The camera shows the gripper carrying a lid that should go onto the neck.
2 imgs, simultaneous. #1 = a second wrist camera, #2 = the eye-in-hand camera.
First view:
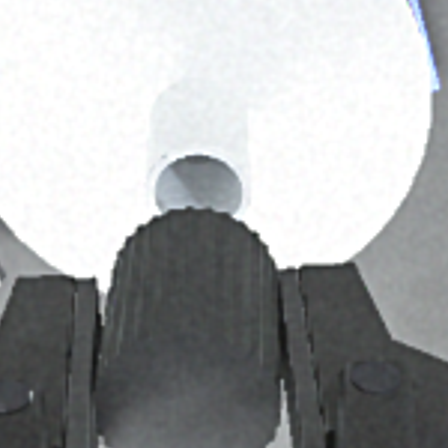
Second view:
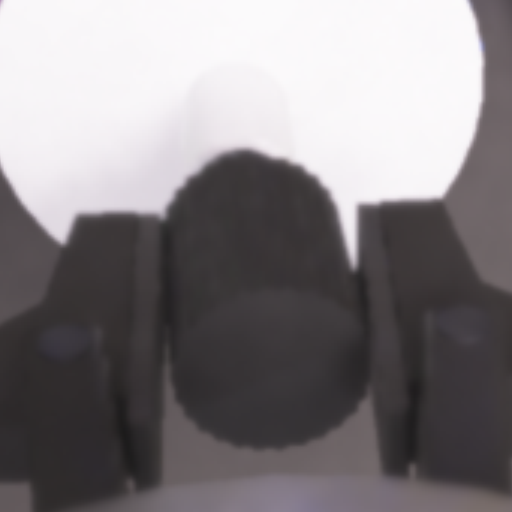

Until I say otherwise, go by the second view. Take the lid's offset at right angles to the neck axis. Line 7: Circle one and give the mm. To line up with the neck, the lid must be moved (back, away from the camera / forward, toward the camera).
Back, away from the camera, 3.1 mm
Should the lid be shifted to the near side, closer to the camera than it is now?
No
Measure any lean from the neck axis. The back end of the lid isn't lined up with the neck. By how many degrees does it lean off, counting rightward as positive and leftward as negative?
+2°
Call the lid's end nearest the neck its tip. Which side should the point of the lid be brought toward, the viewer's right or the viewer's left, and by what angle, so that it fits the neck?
The viewer's right, 2°
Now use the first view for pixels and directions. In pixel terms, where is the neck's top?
(198, 193)
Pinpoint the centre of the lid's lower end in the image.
(195, 279)
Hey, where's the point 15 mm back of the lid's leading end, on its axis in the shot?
(190, 360)
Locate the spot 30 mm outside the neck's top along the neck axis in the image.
(199, 343)
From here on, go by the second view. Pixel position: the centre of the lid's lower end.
(250, 231)
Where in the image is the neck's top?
(241, 188)
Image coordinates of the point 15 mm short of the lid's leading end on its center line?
(264, 318)
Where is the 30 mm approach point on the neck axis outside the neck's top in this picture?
(256, 357)
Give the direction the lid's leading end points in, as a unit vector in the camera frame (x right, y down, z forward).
[-0.18, -0.52, 0.84]
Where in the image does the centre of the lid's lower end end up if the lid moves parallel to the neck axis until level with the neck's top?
(244, 163)
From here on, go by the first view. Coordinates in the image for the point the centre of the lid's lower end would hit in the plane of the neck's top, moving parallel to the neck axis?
(195, 217)
